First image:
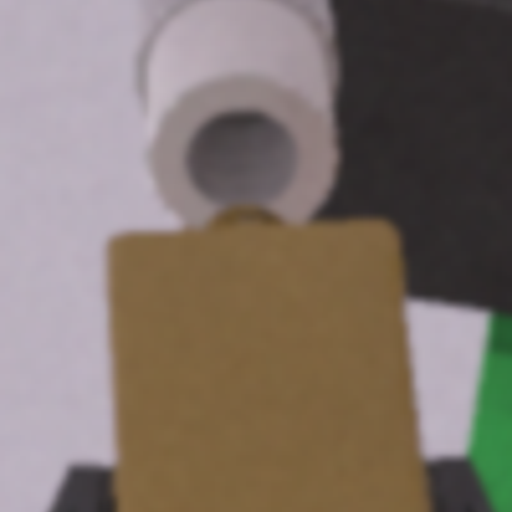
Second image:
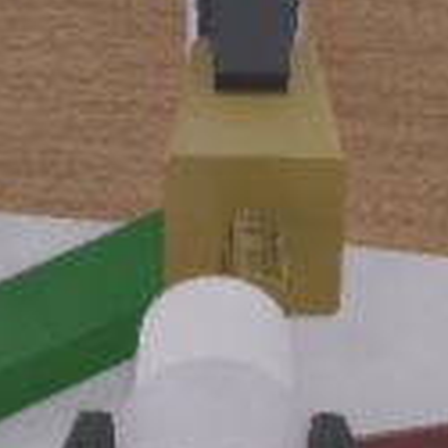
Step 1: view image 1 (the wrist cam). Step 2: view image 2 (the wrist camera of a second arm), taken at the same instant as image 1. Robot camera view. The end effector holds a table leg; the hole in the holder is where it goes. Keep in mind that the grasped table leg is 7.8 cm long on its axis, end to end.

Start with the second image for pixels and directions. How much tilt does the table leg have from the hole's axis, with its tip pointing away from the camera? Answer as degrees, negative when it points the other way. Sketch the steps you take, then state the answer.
Tip at [254, 307]
50 mm back along its center line: [253, 157]
If it were straight, that would be at [253, 154]
The difference has a component of 2.4 px away from the camera
At about 5.56 px/mm, that's 2.4 / 5.56 = 0.4 mm
Its tail end leans asin(0.4 / 50) = 0° that way
Answer: 0
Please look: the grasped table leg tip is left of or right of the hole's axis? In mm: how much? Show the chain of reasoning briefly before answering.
Tip at [254, 307], hole at [215, 340]
Gap along the axis ≈ 8.6 mm
Pushed straight in, it lands at [255, 340]
Its miss has a component of 40.1 px right
Scale that way ≈ 7.7 px/mm
Offset = 40.1 / 7.7 = 5.2 mm
Answer: 5.2 mm right
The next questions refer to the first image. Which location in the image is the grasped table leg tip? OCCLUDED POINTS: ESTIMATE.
[245, 245]
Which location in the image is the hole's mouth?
[242, 160]
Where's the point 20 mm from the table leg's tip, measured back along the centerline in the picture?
[254, 348]
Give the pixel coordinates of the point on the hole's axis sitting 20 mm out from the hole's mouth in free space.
[248, 253]
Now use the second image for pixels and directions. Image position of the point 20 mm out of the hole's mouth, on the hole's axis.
[217, 267]
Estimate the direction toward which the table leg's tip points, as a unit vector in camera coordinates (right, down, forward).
[-0.01, 0.58, -0.81]
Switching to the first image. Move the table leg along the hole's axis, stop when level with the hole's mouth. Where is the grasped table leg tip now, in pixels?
[243, 205]
